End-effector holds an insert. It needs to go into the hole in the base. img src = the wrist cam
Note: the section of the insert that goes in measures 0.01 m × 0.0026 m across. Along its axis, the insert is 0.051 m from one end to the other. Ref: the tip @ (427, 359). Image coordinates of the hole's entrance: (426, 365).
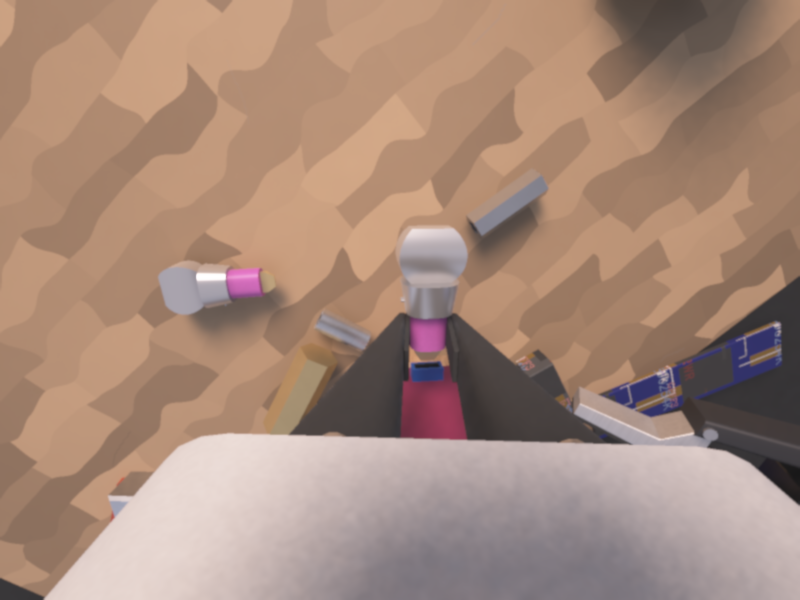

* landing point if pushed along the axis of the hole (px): (426, 395)

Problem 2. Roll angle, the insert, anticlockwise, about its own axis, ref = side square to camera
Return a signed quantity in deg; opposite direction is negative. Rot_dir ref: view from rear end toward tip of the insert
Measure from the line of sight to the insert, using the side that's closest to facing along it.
11
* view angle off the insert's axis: 62°
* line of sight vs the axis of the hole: 61°
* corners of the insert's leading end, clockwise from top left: (420, 359), (433, 358), (434, 360), (420, 360)

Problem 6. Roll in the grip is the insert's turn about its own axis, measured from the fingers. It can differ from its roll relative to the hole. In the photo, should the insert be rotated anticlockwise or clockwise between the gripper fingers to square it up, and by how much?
It should be rotated 9° clockwise between the fingers.

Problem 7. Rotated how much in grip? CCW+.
+9°

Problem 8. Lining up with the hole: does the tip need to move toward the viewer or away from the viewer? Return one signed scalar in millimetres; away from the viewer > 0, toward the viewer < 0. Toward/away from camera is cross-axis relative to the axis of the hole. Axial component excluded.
24.3

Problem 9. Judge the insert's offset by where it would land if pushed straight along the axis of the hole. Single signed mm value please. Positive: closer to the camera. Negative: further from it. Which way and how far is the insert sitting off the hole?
24.3
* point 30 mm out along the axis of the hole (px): (428, 304)
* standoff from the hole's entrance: 16.1 mm
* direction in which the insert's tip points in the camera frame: [0.00, 0.94, 0.33]
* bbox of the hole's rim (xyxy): [414, 363, 439, 367]
